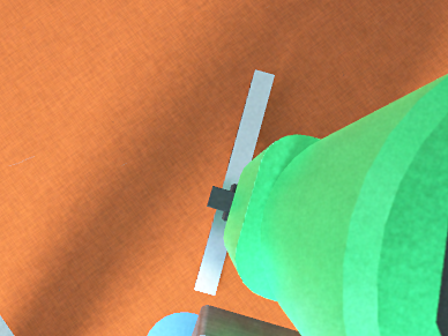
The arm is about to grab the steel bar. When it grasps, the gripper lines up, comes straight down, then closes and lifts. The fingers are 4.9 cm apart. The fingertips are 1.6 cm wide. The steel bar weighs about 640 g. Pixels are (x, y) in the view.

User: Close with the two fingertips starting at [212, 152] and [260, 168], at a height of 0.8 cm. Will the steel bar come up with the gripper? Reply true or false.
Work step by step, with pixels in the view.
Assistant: Way in: clear.
The fingers overlap it by 1.2 cm from their tips.
Width at the pads: 1.9 cm
Once gripped, the pads press on it head-on.
Weight: about 640 g
Center of mass: [234, 180], 1.9 cm horizontally from the middle of where it's gripped
The pads can hold that.
Answer: true
